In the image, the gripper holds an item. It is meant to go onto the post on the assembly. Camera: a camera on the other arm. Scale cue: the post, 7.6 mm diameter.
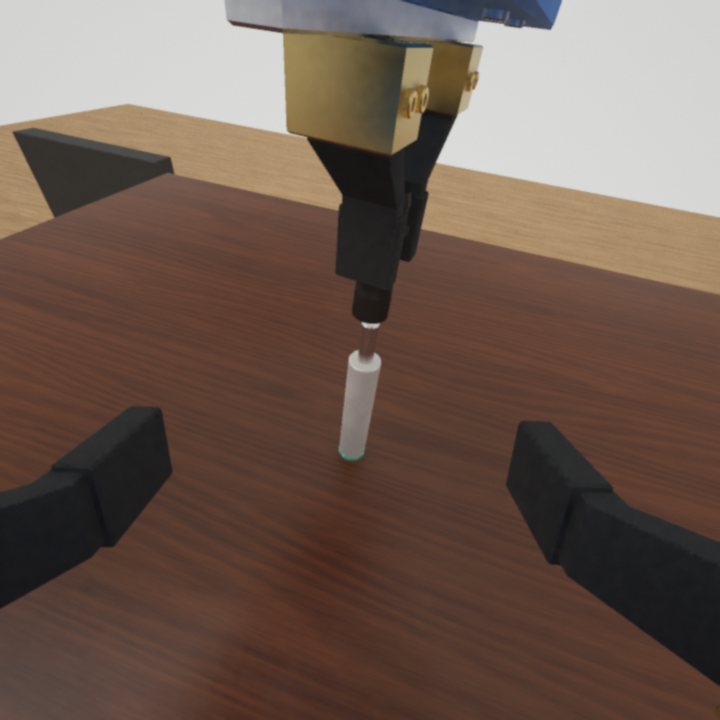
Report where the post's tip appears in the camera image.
[370, 321]
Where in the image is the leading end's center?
[369, 313]
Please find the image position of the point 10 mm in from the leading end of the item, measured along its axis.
[373, 292]
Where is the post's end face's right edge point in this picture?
[378, 322]
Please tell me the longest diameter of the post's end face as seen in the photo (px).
15
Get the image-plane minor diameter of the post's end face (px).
9
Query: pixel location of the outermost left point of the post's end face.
[363, 320]
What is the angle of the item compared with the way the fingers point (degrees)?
2
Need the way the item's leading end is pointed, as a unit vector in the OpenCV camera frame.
[-0.12, 0.74, 0.66]
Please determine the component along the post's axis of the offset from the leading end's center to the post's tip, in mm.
7
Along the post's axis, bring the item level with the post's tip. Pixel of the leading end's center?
[367, 327]
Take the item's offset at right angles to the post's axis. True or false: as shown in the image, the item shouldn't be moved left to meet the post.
True
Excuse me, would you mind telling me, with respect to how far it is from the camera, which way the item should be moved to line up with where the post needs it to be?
Farther from the camera
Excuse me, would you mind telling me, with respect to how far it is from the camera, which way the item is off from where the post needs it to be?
Too near the camera
